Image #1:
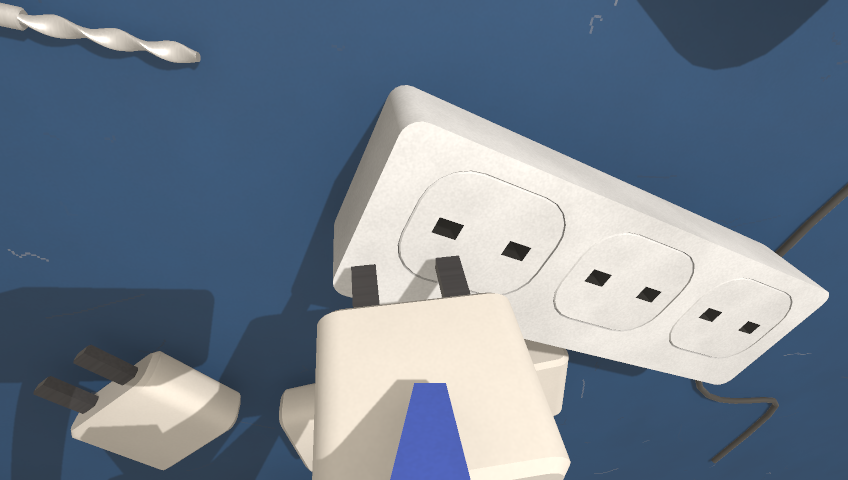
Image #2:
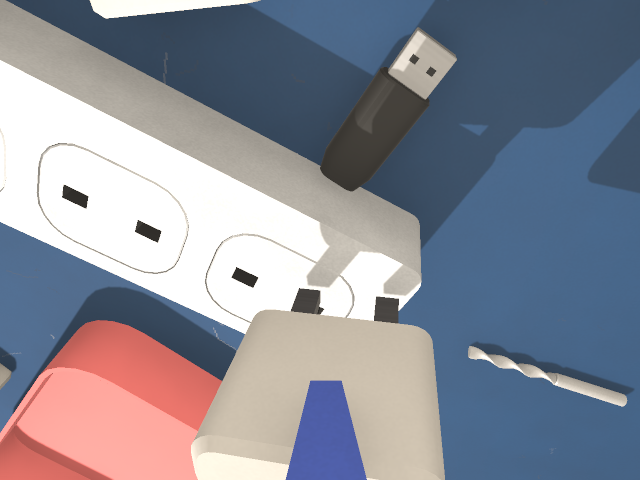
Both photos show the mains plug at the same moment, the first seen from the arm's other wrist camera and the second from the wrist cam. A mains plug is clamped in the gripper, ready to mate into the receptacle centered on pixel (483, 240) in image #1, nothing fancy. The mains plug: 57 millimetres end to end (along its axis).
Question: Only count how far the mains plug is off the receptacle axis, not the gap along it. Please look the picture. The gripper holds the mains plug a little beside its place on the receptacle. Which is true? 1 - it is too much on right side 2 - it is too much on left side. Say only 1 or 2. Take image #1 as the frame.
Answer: 2
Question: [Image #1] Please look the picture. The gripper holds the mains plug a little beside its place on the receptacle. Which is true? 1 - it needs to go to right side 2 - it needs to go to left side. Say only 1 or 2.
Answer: 1
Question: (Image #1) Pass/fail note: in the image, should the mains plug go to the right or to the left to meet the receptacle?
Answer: To the right
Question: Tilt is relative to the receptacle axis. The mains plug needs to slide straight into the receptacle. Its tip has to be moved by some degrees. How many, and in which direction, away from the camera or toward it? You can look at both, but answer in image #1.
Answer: 7 degrees, away from the camera.
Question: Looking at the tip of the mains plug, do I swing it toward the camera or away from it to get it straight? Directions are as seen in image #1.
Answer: Away
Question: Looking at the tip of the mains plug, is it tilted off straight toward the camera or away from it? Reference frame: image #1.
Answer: Toward
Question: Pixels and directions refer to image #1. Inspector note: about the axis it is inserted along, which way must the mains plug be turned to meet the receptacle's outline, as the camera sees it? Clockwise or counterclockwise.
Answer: clockwise
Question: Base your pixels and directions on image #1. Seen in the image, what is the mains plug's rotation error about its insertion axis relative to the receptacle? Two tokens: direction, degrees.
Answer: anticlockwise 27
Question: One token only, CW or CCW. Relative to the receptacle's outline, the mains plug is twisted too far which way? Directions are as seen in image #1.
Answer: CCW
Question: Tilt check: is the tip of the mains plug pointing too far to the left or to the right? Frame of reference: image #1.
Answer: right
